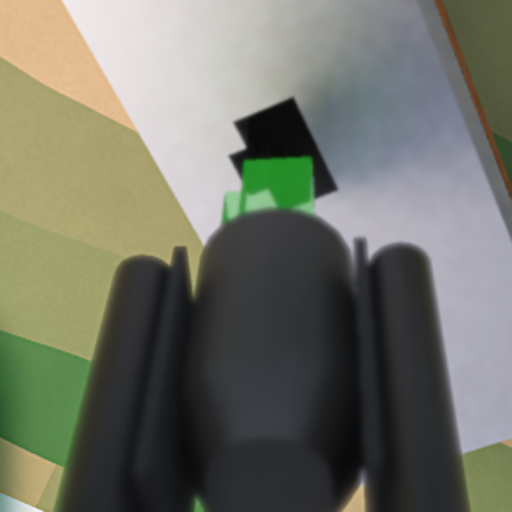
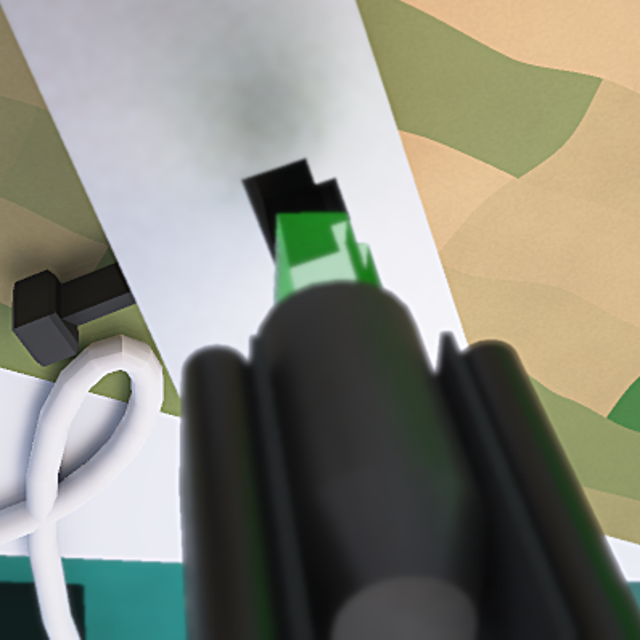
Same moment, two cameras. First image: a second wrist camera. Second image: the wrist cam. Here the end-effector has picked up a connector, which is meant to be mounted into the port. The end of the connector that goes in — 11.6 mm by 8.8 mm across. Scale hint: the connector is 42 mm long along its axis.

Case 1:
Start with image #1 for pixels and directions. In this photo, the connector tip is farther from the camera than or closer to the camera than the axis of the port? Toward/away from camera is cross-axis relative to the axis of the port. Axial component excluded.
Farther
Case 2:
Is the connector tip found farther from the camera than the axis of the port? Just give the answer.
Yes
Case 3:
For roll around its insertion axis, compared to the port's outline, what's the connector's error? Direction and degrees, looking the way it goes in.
Clockwise 21°
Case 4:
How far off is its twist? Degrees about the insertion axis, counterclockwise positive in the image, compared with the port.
-21
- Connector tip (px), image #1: [281, 209]
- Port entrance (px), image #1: [286, 156]
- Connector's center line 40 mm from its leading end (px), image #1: [270, 477]
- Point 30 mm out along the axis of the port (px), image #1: [280, 313]
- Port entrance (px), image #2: [291, 216]
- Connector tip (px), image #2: [308, 264]
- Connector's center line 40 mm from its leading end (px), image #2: [395, 616]
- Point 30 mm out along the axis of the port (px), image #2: [337, 412]
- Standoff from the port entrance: 10.1 mm
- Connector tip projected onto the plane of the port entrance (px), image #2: [295, 209]
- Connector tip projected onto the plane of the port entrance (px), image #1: [283, 163]
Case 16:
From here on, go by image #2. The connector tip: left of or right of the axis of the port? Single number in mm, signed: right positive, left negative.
0.6
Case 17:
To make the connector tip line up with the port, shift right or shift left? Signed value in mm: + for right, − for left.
-0.6
